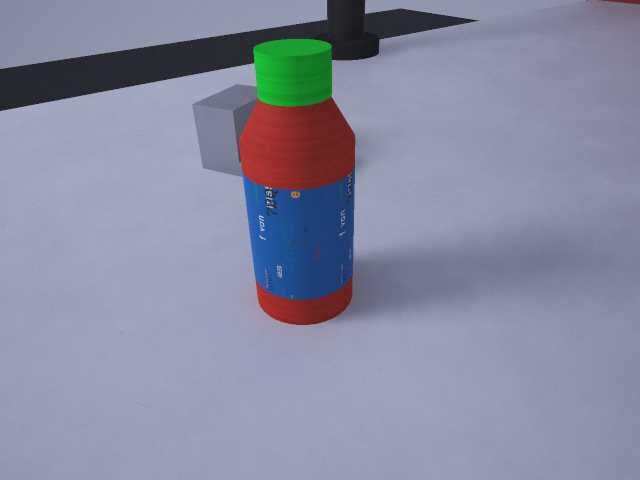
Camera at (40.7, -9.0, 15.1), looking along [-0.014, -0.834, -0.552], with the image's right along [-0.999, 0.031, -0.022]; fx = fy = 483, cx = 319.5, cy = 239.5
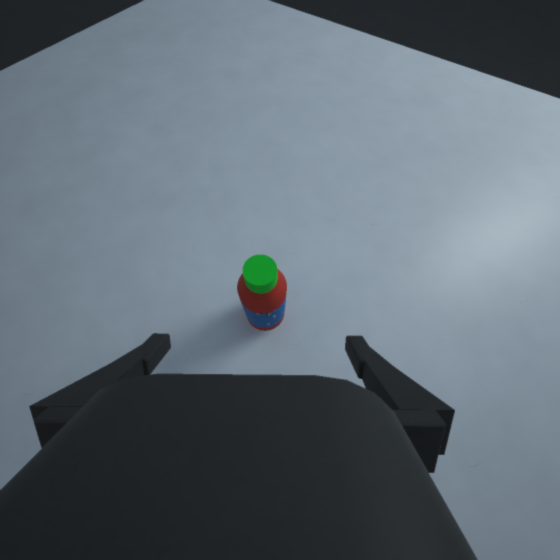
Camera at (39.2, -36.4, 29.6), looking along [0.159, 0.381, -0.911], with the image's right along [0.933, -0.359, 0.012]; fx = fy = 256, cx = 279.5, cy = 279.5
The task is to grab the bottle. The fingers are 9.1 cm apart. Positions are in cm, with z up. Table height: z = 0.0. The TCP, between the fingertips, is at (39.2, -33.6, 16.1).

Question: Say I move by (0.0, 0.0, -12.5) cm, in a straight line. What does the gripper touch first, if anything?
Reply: Nothing
